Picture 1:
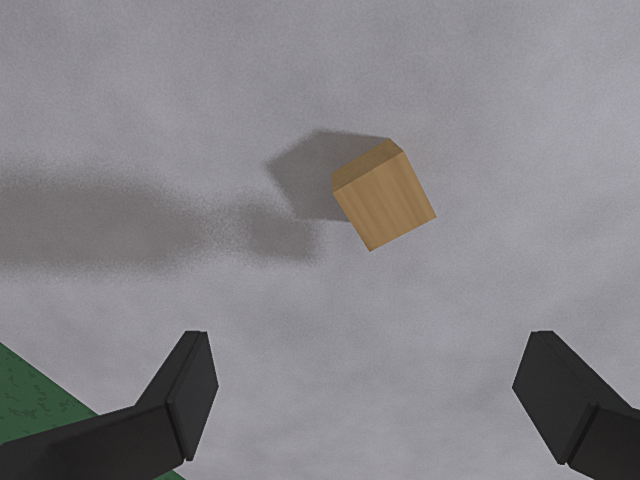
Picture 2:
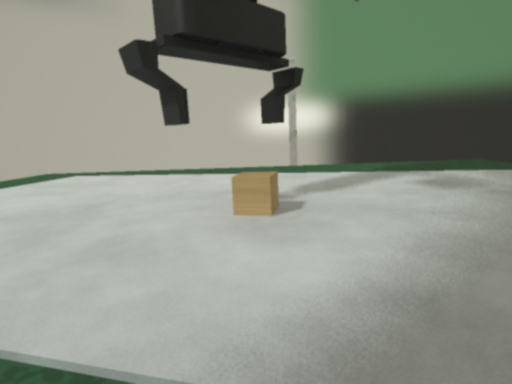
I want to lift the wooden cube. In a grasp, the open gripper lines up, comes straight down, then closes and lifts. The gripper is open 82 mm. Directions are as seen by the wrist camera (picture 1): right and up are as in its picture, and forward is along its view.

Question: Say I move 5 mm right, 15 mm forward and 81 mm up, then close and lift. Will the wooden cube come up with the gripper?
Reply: No

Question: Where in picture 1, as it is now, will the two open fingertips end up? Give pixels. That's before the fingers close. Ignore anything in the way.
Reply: [243, 87] and [504, 83]

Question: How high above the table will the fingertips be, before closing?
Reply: 9 mm

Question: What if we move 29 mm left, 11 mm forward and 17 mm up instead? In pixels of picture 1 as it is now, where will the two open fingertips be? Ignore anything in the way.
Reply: [129, 292] and [398, 291]

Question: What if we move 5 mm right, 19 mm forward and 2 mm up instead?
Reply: [248, 333] and [500, 333]

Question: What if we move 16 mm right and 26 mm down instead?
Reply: [273, 454] and [580, 457]

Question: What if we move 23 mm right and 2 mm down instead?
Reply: [300, 368] and [608, 368]
